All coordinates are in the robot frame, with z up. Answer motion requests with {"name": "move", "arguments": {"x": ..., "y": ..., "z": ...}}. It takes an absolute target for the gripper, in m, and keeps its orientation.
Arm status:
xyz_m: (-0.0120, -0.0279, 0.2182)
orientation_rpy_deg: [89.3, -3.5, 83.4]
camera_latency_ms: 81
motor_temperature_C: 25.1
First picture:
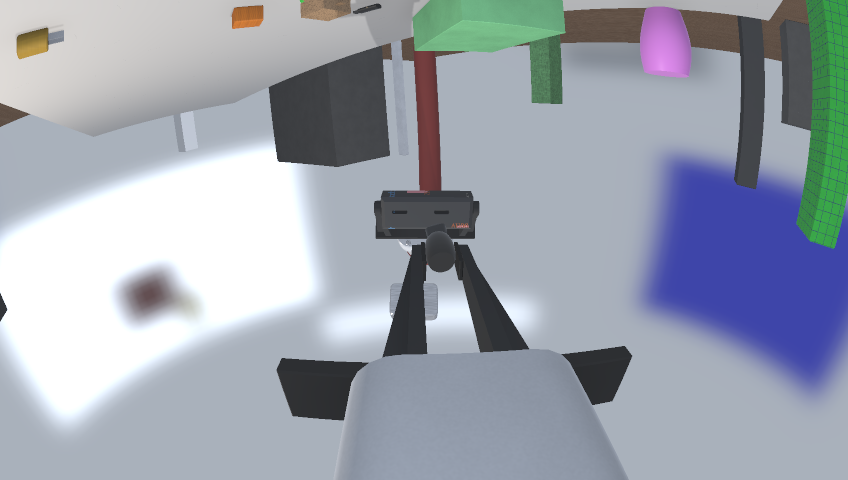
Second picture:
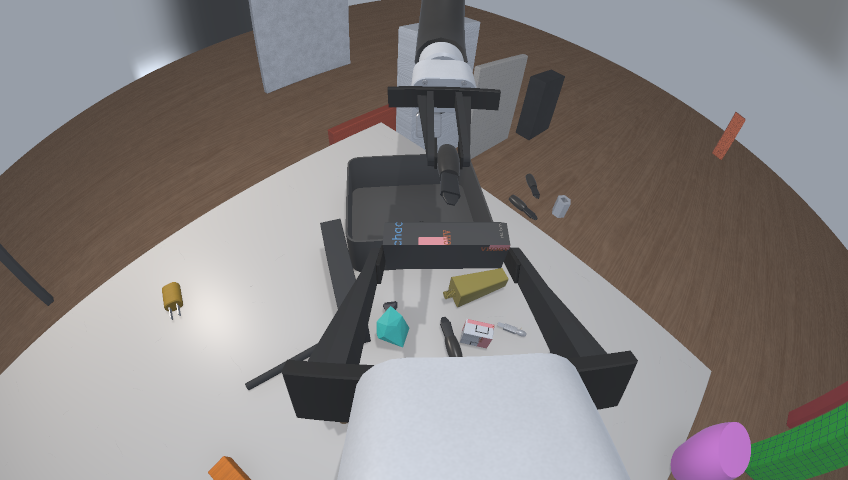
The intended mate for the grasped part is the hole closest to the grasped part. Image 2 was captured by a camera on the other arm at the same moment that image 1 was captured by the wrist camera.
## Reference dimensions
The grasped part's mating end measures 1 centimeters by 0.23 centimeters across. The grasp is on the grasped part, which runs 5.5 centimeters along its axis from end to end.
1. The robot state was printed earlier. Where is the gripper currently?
(-0.0120, -0.0279, 0.2182)
